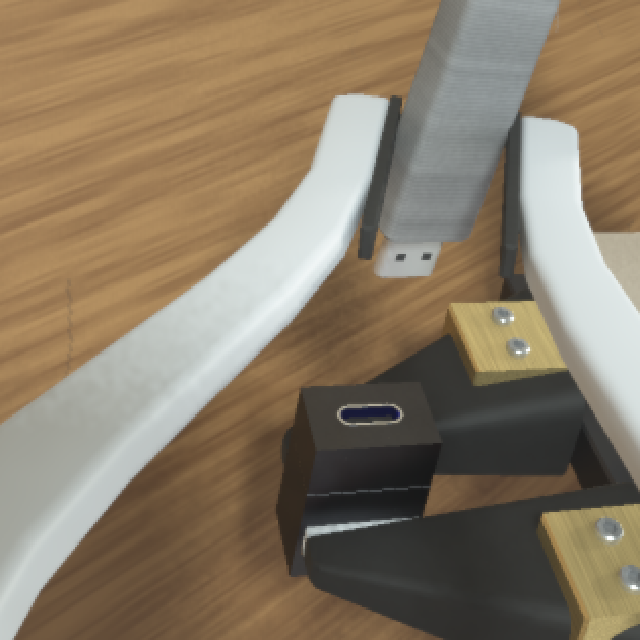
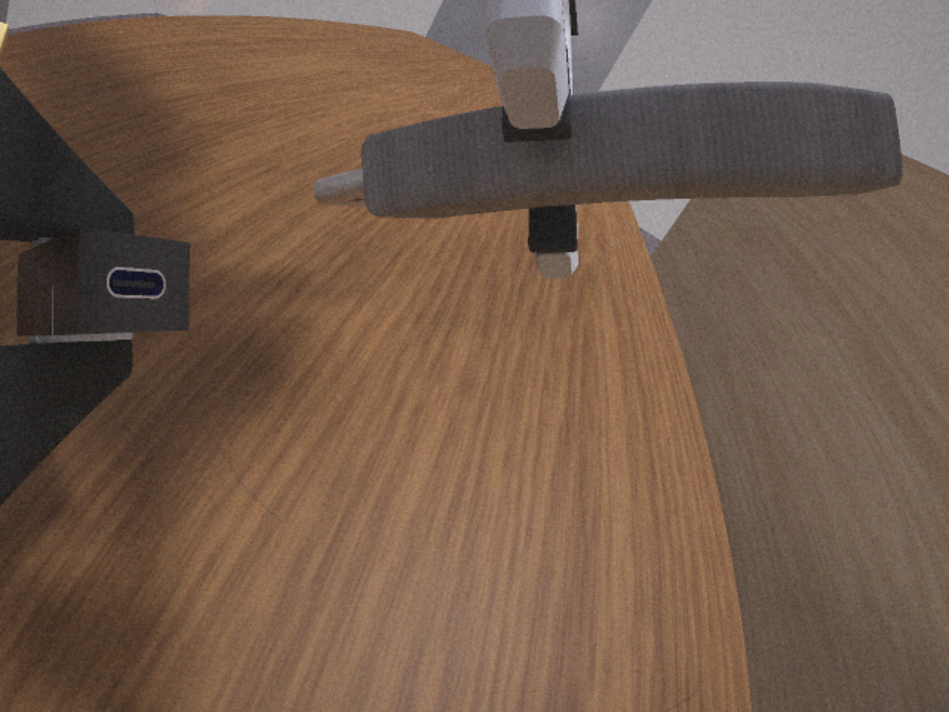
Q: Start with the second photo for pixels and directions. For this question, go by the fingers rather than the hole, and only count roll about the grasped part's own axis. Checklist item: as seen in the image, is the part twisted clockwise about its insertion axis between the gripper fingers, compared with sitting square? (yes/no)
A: No
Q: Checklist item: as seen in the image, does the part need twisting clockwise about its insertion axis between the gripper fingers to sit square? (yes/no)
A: Yes
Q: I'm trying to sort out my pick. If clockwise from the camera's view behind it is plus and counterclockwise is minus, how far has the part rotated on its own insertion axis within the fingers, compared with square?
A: -31°
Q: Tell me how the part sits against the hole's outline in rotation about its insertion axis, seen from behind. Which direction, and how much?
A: Counterclockwise, 10 degrees
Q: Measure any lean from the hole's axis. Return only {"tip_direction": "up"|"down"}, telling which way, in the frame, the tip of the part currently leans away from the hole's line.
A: {"tip_direction": "down"}
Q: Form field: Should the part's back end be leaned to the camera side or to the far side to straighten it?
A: The back end should be leaned 6° to the far side.
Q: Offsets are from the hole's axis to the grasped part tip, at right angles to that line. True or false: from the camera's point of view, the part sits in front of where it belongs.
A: False
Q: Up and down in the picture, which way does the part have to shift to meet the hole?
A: Down
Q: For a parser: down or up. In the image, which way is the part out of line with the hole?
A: up
